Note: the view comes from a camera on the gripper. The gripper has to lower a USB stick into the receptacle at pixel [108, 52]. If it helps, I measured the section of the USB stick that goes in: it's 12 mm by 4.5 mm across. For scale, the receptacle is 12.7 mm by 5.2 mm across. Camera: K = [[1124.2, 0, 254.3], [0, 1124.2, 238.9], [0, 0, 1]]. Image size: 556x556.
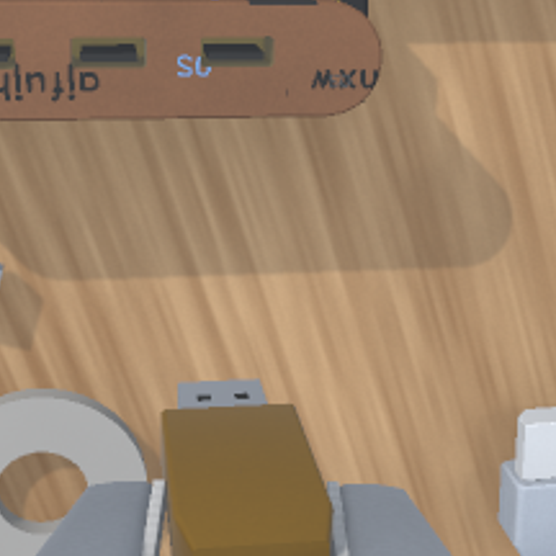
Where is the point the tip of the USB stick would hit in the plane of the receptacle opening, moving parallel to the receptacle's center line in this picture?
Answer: [193, 289]
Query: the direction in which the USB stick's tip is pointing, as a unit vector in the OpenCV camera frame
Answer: [-0.13, -0.30, 0.94]
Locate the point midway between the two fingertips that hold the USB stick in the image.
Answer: [246, 494]
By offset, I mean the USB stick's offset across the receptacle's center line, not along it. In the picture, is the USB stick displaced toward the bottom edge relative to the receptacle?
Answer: Yes
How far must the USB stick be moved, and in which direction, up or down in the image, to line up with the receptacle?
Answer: 43 mm up
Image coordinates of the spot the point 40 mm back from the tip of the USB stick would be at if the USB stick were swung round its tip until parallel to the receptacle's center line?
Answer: [255, 549]
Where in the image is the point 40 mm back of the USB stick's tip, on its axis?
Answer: [255, 549]
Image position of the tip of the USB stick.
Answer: [218, 394]
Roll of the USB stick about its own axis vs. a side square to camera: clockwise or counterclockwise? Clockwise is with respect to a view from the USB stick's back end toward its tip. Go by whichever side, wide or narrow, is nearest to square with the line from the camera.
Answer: Clockwise
